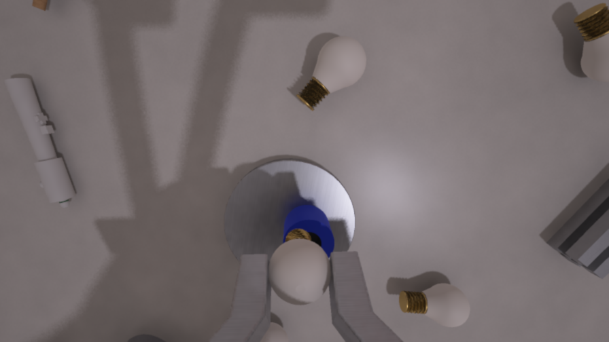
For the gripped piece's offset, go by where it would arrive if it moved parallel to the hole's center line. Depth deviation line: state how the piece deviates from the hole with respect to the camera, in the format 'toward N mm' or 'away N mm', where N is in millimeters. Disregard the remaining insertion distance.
toward 5.7 mm
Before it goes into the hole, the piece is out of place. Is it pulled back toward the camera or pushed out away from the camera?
Pulled back
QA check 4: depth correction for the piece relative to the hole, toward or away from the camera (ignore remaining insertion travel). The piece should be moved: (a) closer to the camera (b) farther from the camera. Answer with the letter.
b
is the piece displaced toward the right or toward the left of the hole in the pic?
toward the left
